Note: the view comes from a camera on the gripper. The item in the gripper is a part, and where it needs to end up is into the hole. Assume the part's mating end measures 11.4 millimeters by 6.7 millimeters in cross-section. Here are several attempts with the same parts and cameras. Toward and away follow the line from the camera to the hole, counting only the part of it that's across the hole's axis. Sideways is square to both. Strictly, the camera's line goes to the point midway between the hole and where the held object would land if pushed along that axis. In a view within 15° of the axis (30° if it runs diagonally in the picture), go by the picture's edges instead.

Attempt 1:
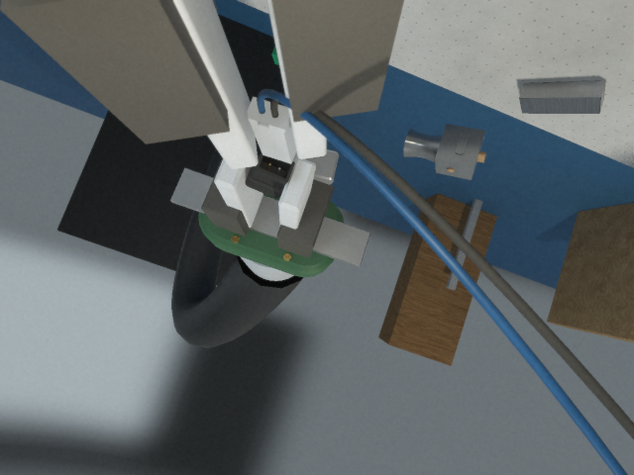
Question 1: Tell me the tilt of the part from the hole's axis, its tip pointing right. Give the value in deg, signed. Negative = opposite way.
19
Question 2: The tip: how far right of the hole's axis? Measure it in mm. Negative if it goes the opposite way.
-1.2
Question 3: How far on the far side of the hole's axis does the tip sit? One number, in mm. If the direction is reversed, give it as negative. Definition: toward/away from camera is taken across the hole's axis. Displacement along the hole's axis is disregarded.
1.2
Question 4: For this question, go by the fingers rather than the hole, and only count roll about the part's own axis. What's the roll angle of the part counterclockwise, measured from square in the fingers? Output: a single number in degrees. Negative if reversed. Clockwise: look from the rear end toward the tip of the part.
-27
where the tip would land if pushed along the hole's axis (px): (274, 161)

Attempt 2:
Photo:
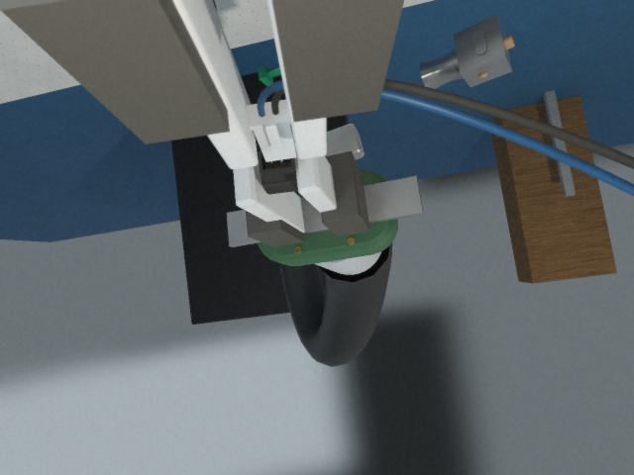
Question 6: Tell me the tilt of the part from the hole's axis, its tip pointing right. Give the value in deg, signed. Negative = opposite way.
0
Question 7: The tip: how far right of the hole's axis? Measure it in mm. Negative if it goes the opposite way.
2.5
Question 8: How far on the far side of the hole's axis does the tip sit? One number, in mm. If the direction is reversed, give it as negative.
-2.2
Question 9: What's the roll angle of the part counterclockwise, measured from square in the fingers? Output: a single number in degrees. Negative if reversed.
0
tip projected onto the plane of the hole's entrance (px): (283, 162)

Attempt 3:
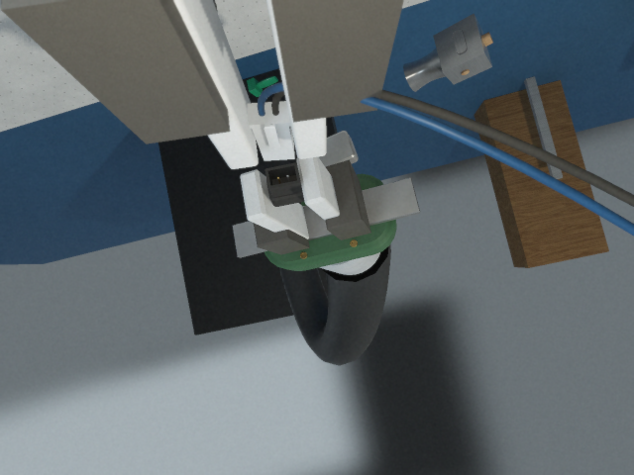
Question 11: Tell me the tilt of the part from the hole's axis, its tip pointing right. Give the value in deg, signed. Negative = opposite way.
-1
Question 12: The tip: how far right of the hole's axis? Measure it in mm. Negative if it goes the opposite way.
1.6
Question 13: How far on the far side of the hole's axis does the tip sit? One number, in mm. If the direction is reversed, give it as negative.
0.2
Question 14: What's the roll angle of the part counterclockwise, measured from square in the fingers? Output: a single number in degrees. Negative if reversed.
-5
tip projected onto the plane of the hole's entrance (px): (286, 174)

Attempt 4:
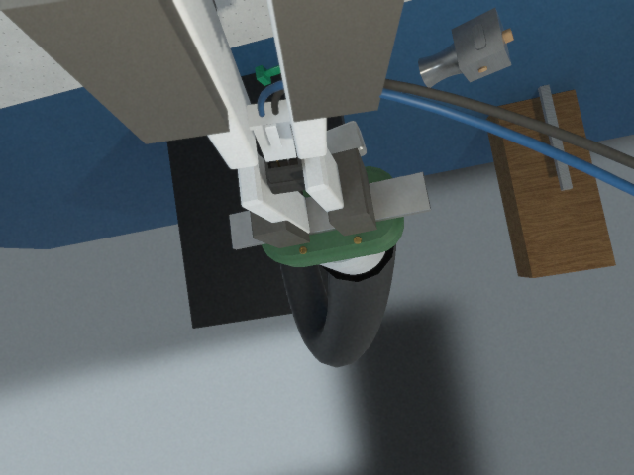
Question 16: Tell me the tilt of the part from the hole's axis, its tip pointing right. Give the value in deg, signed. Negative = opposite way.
0
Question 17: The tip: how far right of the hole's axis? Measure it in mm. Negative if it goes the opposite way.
0.0
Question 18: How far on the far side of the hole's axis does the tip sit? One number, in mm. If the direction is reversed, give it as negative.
0.0
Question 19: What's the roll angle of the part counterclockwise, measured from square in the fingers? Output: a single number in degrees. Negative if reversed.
0
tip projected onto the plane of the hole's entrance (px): (282, 158)

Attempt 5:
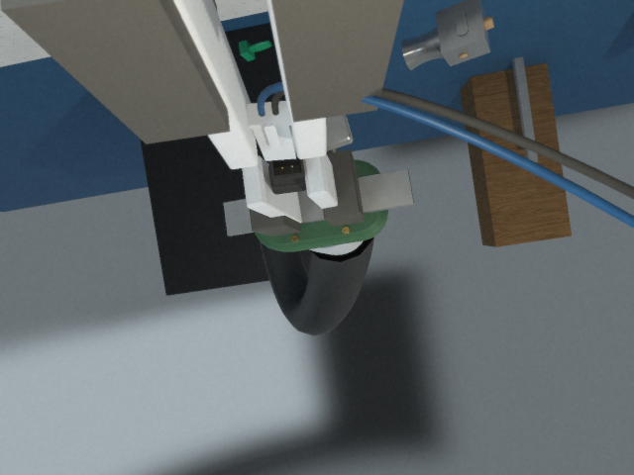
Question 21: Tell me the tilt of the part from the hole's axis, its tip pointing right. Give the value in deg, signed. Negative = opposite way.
4
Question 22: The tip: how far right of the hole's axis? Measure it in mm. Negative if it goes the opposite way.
-1.9
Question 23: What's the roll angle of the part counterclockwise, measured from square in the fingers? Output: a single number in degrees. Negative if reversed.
-4
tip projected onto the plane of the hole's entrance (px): (282, 166)

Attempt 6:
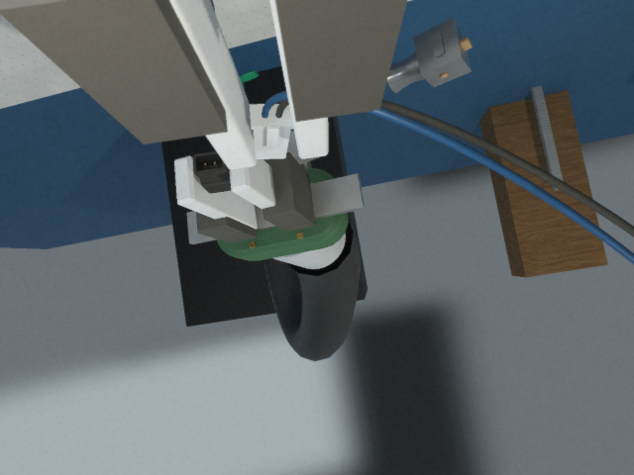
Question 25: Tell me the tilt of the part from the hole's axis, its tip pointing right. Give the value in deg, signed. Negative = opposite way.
-8
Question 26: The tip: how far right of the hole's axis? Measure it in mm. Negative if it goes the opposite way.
23.5
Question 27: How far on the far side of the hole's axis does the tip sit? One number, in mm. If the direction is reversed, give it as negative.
-22.0
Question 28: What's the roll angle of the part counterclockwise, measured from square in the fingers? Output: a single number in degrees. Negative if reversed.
-3
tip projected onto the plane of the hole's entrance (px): (278, 176)

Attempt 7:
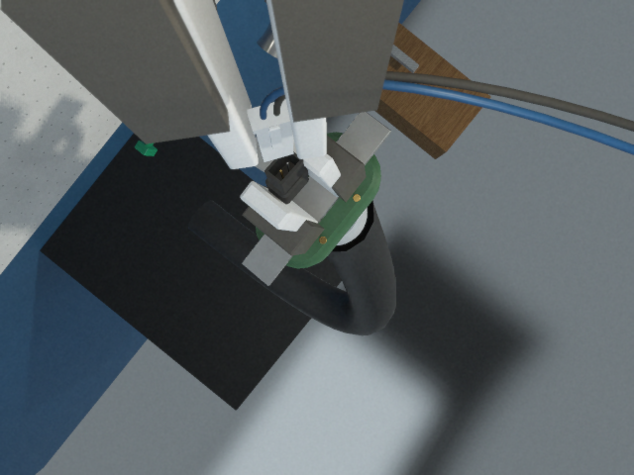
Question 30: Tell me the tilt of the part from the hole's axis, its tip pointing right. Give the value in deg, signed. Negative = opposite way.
-2
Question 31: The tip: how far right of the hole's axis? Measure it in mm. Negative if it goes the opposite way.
-1.3
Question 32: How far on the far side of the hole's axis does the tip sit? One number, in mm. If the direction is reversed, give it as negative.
1.8
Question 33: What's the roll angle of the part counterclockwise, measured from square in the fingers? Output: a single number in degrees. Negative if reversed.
10
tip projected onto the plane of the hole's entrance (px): (279, 162)

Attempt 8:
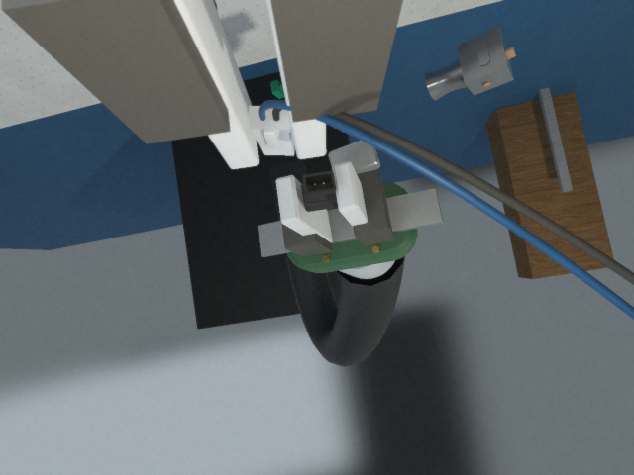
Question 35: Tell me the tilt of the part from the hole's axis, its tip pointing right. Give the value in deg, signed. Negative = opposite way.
0
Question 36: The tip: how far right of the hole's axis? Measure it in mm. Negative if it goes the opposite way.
-13.3
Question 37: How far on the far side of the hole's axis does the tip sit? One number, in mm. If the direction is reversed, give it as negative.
5.9
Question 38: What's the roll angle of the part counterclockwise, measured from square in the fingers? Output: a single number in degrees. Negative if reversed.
-10
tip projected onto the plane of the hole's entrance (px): (288, 175)
